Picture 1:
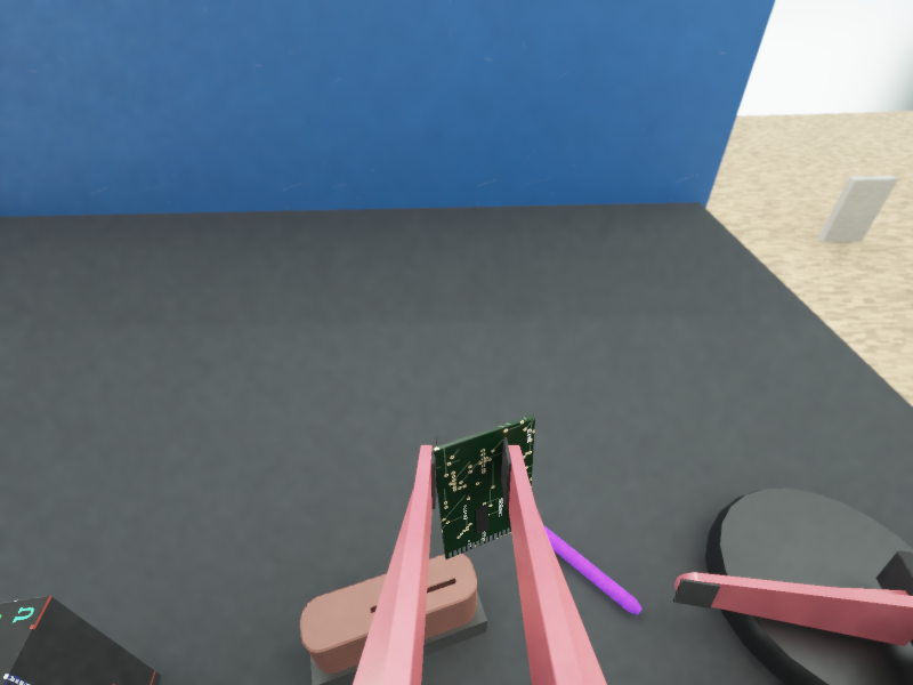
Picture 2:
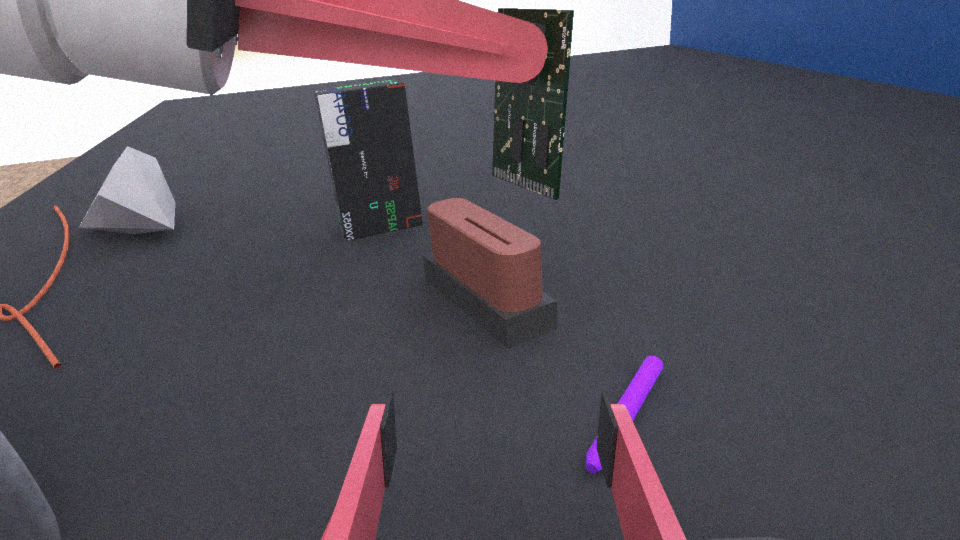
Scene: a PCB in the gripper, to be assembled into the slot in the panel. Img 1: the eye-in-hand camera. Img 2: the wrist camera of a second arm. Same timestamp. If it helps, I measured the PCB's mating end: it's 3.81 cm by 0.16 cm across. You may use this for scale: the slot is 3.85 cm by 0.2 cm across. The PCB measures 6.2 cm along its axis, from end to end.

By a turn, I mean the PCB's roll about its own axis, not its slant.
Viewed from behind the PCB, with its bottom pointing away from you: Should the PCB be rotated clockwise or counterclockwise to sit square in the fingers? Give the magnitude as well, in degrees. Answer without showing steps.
clockwise, 22.6°

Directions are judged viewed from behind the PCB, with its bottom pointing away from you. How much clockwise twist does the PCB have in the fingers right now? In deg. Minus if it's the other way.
-22.6
